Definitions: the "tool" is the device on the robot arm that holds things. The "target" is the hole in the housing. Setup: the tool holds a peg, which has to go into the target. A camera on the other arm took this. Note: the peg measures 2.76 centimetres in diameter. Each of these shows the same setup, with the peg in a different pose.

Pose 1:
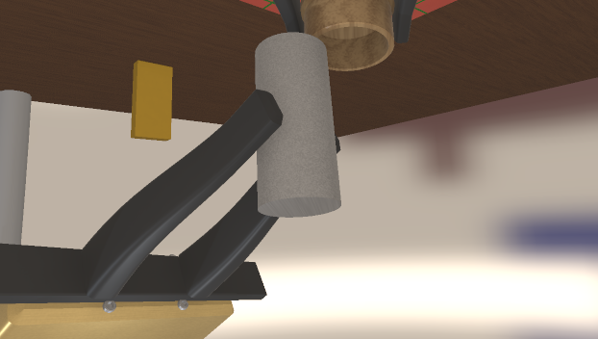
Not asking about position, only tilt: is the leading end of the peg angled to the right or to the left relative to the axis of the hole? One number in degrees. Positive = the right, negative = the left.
-3.3
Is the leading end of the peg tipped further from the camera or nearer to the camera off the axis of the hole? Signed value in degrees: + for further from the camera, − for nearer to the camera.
2.3
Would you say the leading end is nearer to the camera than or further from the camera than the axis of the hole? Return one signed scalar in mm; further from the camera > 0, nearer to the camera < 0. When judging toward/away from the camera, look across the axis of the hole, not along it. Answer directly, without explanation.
-3.8
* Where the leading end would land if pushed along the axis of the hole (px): [290, 46]

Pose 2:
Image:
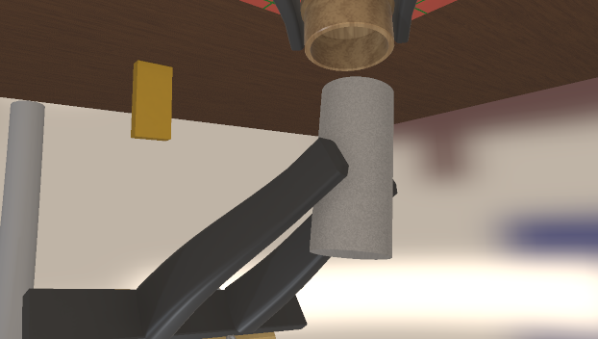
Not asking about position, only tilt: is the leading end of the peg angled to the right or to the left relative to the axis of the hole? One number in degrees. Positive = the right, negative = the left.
5.2
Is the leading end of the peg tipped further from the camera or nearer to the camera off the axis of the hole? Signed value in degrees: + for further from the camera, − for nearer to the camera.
0.8
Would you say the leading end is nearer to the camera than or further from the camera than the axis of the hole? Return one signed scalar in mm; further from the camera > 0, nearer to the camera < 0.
3.2
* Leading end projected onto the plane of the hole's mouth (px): [355, 53]

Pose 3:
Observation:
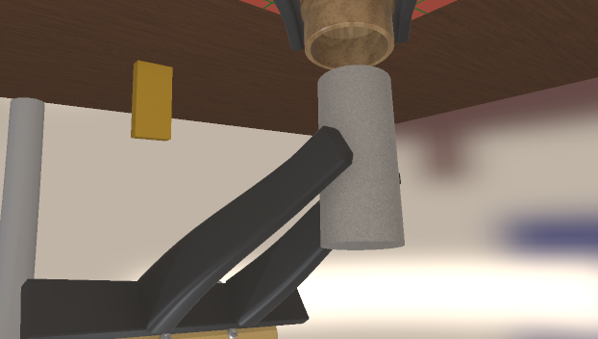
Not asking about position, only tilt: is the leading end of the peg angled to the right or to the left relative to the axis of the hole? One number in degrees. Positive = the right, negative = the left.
0.0
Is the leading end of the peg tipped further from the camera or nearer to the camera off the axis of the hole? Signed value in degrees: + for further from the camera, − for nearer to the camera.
0.0
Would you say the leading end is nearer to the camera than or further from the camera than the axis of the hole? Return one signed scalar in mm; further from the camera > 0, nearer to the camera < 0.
-0.8
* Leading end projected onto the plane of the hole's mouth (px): [352, 48]

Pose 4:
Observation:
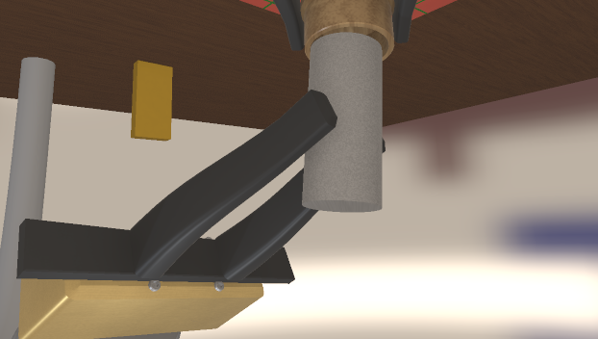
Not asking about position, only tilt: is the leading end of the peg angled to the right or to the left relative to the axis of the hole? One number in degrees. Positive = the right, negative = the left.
3.7
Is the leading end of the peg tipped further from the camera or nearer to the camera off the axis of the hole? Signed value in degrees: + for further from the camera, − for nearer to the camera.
-2.6
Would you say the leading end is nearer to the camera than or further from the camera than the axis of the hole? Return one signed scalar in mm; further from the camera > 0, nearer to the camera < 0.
-2.5
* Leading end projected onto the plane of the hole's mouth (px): [345, 46]

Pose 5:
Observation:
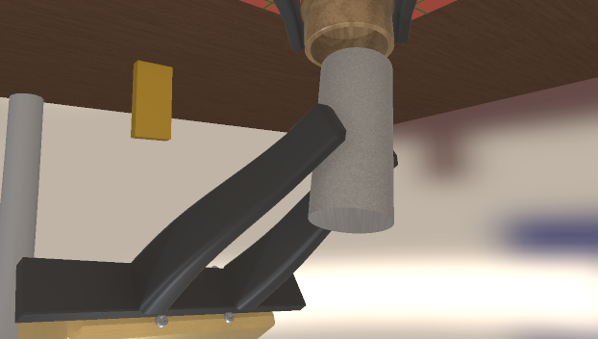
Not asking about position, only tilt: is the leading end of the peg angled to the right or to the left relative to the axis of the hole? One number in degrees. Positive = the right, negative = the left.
4.5
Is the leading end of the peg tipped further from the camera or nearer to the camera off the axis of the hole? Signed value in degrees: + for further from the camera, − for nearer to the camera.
7.9
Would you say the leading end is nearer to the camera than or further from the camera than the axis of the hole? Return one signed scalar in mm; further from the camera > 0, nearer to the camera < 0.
0.9
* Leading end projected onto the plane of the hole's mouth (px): [355, 50]

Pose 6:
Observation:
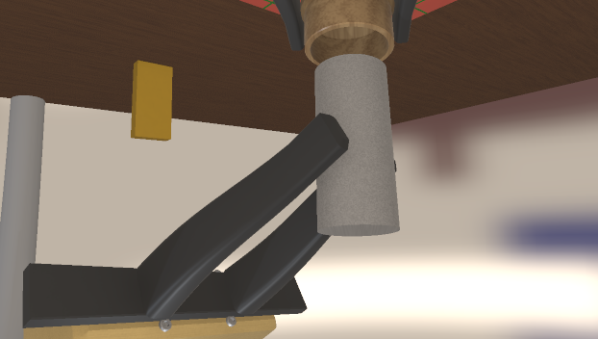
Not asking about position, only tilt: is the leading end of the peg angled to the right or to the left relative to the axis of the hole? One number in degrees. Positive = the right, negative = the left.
0.0
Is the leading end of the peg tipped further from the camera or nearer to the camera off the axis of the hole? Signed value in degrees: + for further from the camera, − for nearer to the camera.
0.0
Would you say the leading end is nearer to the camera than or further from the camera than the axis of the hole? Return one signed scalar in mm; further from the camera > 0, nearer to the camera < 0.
0.0
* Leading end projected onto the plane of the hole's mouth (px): [349, 49]

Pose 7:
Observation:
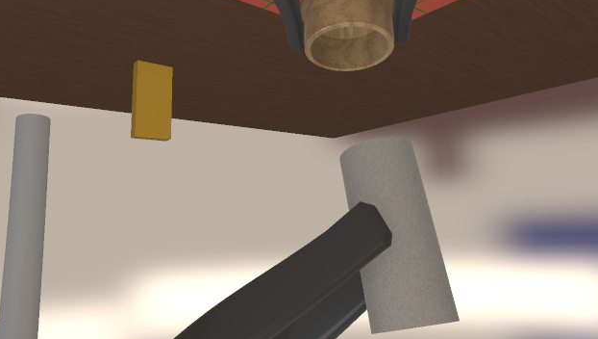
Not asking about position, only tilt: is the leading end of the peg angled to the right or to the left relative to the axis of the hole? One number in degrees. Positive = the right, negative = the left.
-8.0
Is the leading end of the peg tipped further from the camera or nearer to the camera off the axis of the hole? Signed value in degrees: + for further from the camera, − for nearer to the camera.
3.8
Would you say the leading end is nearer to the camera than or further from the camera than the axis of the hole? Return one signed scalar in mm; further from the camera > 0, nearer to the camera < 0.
8.0
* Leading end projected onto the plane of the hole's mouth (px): [369, 58]
